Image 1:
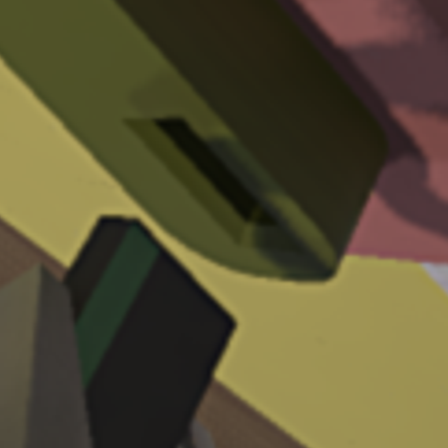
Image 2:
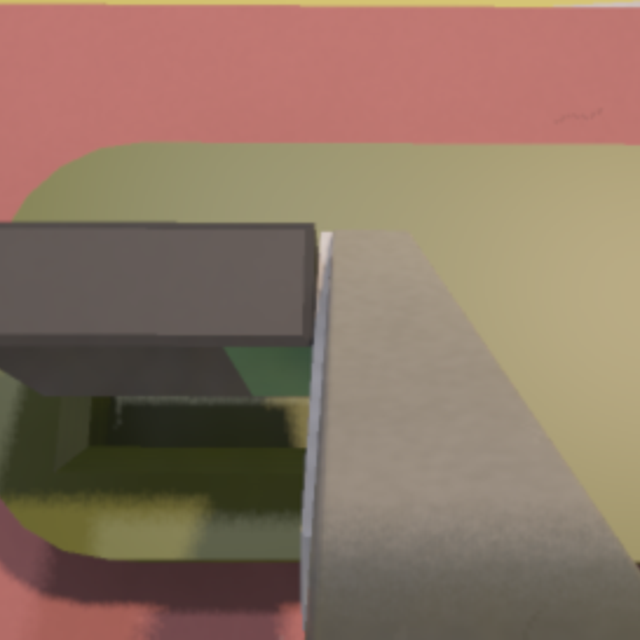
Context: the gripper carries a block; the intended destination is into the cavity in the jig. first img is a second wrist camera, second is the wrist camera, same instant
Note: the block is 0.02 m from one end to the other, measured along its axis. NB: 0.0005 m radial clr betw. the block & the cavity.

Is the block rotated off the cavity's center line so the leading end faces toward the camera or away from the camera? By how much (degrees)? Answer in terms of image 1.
toward, 0.2°

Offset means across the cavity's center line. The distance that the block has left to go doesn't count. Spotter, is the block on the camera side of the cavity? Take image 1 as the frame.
No

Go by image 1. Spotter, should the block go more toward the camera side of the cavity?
Yes
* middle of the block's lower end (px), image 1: [170, 265]
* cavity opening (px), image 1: [212, 185]
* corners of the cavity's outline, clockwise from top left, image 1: [140, 129], [182, 128], [284, 241], [240, 237]
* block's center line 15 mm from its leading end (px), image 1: [96, 405]
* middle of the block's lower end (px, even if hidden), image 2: [188, 346]
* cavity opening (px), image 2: [220, 390]
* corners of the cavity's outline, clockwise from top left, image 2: [92, 336], [353, 338], [352, 445], [82, 444]
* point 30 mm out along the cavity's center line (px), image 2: [163, 309]
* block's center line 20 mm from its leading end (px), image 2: [139, 282]
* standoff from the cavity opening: 8.9 mm
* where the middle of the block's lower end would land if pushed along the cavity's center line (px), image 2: [202, 367]
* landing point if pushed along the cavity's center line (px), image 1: [210, 192]
